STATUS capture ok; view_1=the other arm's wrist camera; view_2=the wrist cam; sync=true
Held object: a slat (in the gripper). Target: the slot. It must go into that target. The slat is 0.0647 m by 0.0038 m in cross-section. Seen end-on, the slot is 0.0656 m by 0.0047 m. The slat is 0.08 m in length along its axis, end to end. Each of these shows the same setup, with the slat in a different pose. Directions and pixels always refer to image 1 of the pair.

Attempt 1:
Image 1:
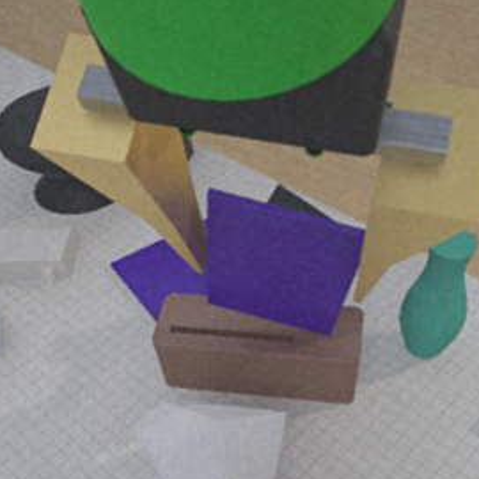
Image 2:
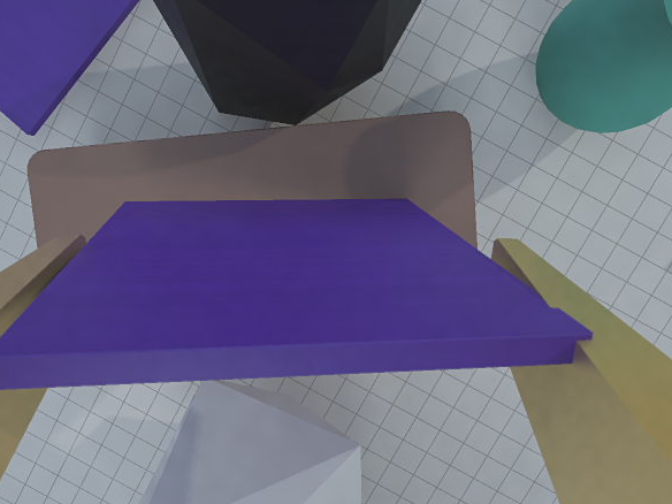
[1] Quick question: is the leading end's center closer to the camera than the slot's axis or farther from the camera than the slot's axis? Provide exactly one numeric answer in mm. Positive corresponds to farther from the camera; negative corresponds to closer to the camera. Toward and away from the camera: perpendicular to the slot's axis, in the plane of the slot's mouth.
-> 3
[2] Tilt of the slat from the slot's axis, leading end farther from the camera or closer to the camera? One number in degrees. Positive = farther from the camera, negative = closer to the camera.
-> 14.9
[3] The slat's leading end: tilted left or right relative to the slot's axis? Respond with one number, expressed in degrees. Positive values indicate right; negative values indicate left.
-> -6.5
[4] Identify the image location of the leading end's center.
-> [269, 317]
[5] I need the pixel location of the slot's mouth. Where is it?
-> [231, 333]
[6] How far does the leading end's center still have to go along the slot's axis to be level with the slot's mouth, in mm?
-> 7 mm

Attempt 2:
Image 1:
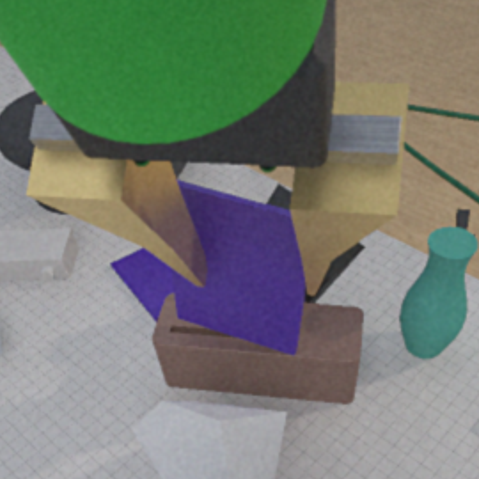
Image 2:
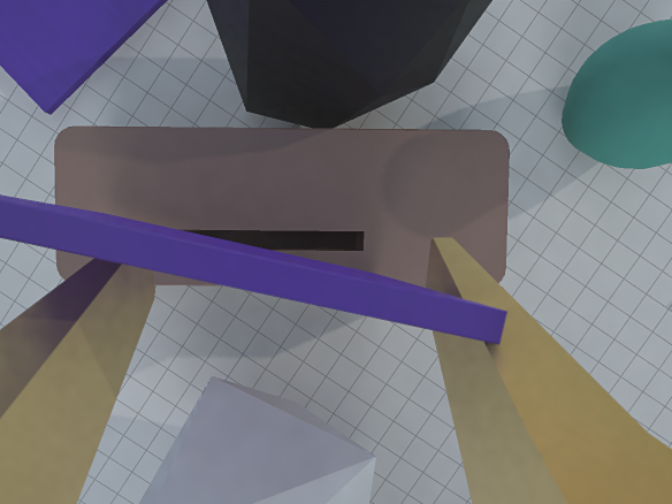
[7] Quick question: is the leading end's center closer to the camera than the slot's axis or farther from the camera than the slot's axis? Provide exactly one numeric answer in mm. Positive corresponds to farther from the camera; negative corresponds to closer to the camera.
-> -4
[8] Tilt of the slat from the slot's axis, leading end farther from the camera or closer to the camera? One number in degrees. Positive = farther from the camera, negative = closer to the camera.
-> 1.0
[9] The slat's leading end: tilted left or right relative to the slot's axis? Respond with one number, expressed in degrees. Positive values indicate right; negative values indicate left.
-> -5.2
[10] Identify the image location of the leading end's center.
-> [236, 334]
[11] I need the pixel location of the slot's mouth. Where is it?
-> [231, 333]
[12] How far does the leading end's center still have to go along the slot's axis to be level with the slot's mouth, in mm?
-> 3 mm

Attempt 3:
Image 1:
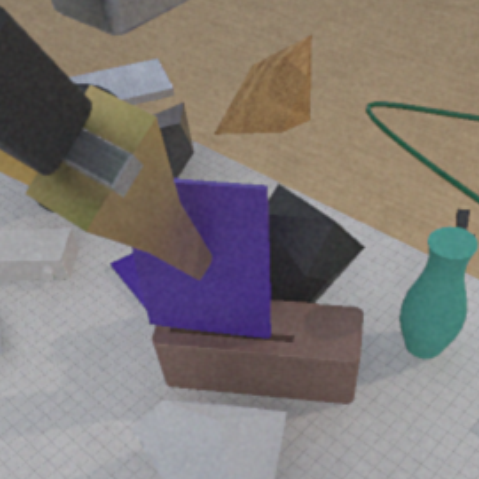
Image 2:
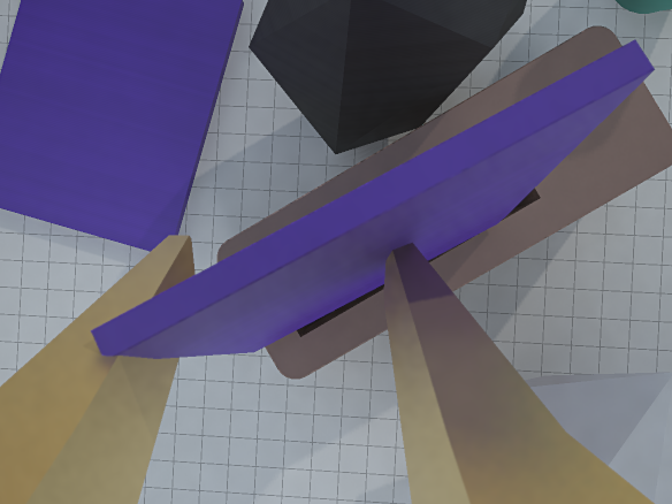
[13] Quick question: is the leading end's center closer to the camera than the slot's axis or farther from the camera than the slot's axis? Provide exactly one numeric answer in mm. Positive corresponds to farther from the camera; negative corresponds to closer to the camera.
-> 4
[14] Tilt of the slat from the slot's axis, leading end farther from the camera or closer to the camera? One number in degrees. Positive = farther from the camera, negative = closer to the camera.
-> -6.4
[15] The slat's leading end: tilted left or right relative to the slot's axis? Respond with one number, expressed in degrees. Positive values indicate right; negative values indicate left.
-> -2.5
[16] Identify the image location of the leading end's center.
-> [209, 329]
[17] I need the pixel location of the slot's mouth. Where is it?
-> [231, 333]
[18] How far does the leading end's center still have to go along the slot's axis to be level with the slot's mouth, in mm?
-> 1 mm

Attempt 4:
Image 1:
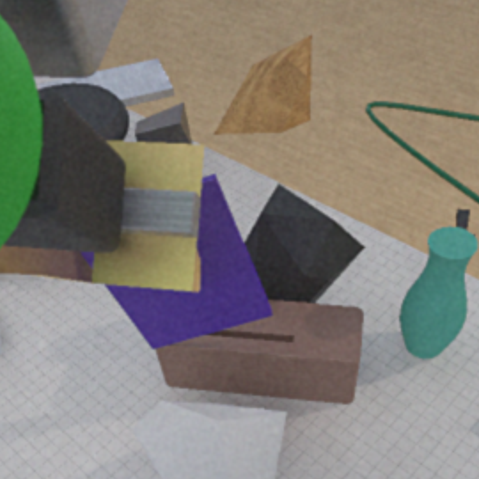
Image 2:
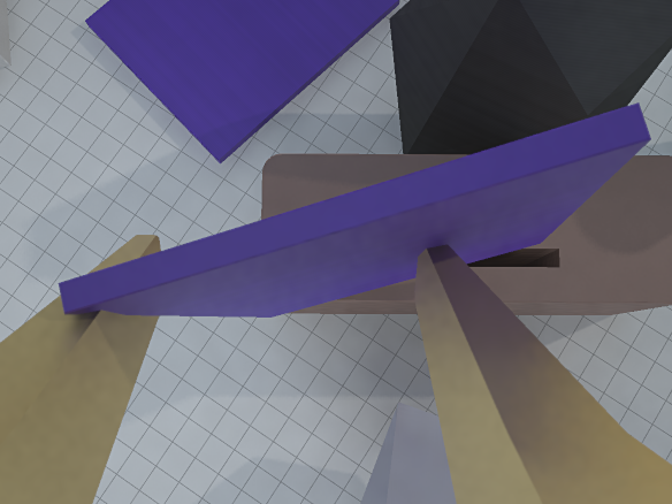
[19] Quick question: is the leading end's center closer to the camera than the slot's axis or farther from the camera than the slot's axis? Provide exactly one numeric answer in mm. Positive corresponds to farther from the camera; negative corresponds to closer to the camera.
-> -3
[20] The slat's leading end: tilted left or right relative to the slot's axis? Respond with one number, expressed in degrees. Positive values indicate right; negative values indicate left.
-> 13.6
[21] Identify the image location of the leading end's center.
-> [211, 330]
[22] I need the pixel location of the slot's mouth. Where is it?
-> [231, 333]
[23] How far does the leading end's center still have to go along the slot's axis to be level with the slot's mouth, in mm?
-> 8 mm

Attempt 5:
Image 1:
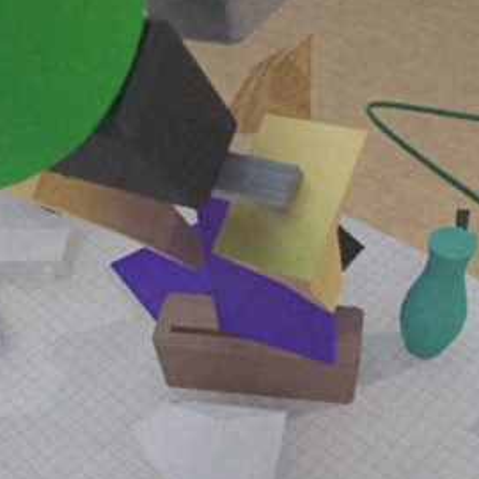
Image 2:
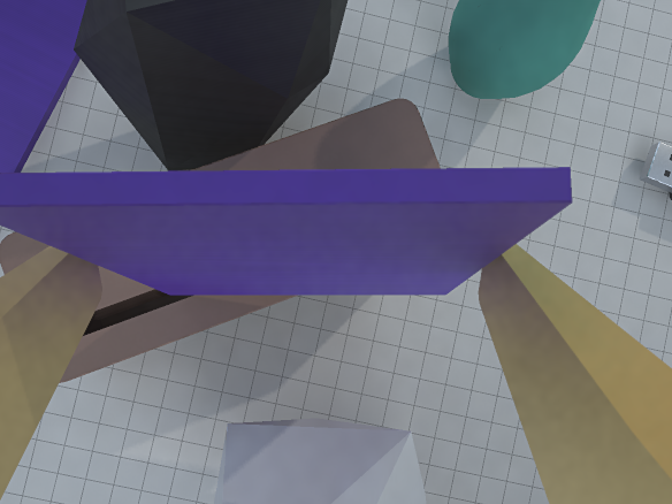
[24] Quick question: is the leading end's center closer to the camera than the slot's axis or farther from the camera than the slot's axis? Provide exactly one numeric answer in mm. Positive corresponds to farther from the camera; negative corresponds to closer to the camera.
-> -16
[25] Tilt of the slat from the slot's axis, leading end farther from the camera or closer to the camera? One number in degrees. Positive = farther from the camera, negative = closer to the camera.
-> -8.7
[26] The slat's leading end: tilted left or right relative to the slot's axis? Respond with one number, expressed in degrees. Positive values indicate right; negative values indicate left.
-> 1.9
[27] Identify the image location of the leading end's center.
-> [275, 345]
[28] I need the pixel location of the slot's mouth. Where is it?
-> [231, 333]
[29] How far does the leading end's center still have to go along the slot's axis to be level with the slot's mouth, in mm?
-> 6 mm

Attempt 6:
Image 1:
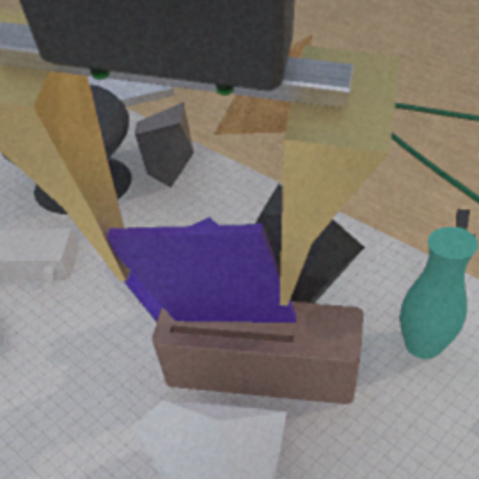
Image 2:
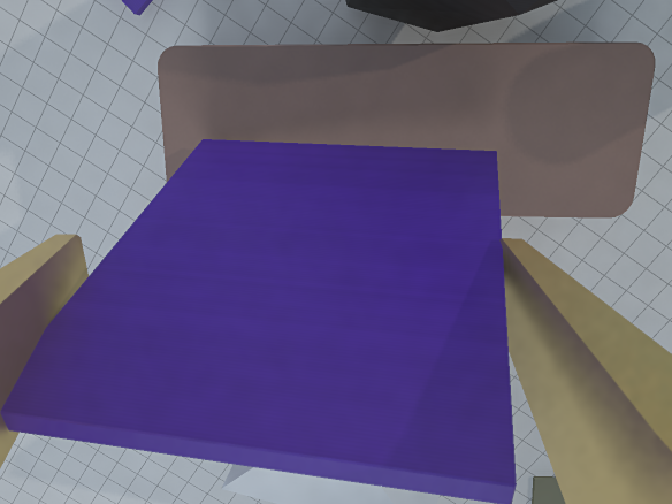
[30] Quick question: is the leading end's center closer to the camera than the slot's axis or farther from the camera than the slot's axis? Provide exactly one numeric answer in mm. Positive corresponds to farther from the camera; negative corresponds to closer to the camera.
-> 4
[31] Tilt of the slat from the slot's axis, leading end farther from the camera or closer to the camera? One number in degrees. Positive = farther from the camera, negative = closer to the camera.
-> 16.6
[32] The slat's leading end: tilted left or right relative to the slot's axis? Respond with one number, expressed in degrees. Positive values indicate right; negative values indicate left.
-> 11.9
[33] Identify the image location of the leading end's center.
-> [234, 318]
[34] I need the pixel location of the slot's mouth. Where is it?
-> [231, 333]
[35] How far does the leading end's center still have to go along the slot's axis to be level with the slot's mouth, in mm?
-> 7 mm
